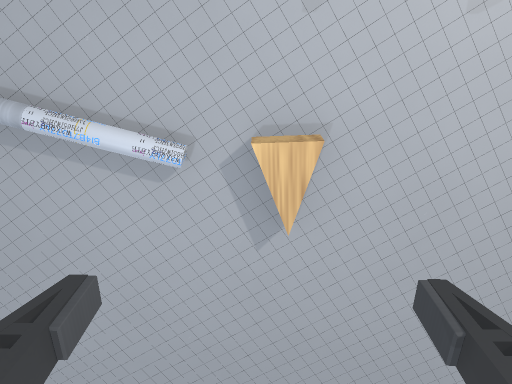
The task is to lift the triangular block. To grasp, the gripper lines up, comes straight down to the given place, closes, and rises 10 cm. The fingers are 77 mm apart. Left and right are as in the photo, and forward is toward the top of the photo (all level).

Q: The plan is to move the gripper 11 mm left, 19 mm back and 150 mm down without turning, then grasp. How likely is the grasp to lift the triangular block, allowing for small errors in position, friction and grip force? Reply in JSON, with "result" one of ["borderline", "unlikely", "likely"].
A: {"result": "unlikely"}
